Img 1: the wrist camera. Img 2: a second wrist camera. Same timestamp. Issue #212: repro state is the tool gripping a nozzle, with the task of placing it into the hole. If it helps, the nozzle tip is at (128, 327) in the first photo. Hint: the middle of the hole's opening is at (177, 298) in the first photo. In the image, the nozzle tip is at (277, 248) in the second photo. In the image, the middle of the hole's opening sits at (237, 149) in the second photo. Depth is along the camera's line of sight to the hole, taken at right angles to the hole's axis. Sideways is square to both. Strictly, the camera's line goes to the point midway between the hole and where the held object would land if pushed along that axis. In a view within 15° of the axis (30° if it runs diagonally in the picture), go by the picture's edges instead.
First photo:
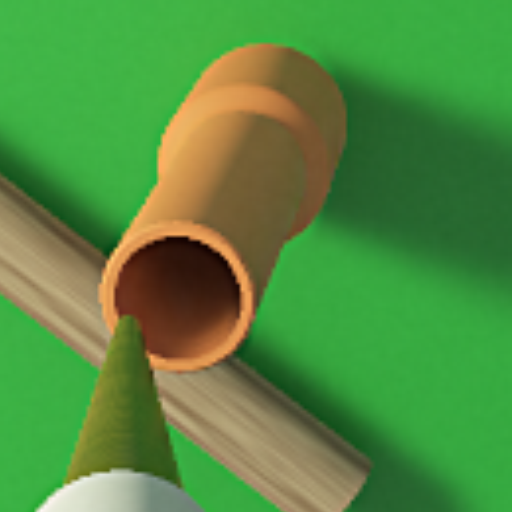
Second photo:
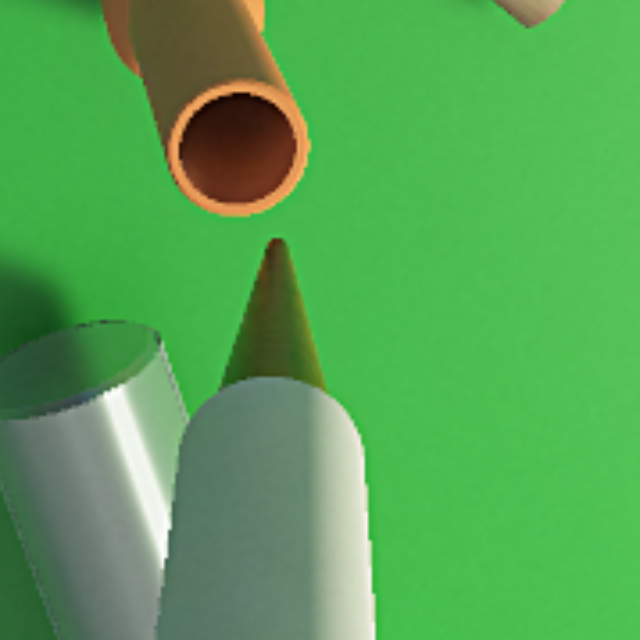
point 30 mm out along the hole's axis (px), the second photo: (274, 243)
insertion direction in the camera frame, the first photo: [0.14, -0.22, 0.96]
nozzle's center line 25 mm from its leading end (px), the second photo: (274, 334)

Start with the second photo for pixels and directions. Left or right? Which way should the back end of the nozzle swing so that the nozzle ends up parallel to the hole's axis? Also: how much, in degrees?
7° right

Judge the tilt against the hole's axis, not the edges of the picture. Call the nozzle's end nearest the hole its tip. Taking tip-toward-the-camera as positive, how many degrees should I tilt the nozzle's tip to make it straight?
5 degrees

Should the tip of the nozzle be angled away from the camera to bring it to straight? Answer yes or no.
no
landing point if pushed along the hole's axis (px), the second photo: (250, 178)
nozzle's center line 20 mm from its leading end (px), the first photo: (125, 402)
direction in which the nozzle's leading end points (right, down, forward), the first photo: [0.00, -0.25, 0.97]
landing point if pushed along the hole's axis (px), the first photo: (162, 265)

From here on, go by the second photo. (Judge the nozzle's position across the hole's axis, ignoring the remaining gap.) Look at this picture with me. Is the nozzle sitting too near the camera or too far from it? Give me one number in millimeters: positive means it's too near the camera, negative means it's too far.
-4 mm

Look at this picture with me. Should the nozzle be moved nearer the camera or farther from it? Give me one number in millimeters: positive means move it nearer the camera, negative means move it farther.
+4 mm

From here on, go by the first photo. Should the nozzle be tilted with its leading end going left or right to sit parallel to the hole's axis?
right

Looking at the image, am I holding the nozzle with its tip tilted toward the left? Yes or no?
Yes
